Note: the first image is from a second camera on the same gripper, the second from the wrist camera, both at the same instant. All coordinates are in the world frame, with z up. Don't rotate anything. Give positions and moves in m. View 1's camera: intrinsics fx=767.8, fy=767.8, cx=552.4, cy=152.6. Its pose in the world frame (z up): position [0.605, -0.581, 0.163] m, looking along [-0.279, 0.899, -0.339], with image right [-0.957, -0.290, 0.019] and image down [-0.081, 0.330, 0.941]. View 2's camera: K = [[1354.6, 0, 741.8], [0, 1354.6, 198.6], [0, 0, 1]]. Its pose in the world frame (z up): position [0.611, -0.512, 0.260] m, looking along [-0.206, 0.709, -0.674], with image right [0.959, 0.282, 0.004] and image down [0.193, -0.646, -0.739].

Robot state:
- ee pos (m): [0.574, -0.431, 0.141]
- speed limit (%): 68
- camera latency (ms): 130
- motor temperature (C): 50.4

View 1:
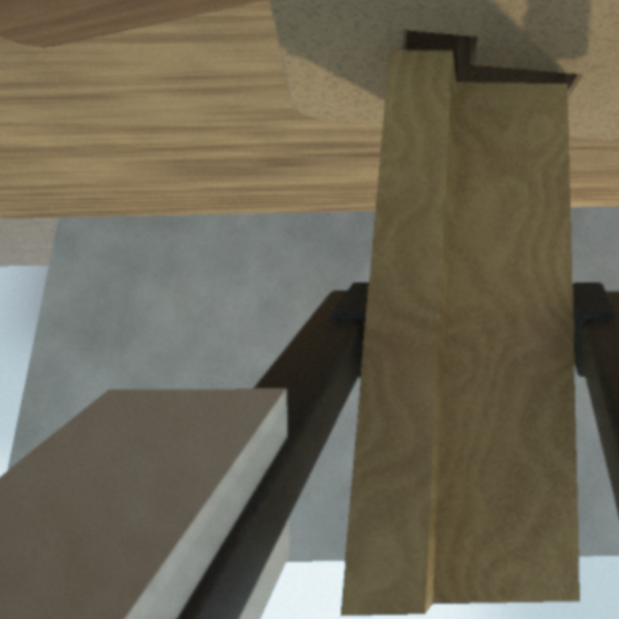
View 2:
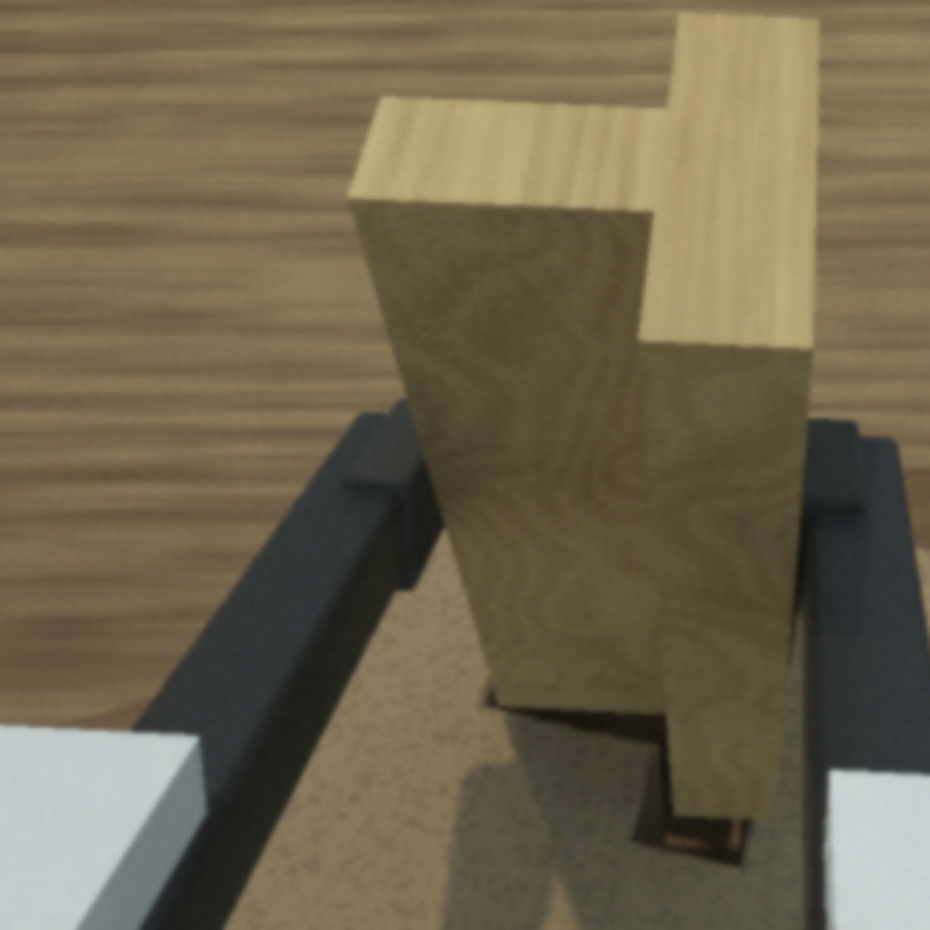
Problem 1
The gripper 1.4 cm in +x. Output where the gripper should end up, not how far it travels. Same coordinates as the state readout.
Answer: [0.588, -0.431, 0.141]

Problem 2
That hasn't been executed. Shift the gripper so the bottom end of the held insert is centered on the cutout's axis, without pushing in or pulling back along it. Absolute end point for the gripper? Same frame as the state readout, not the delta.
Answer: [0.573, -0.432, 0.141]
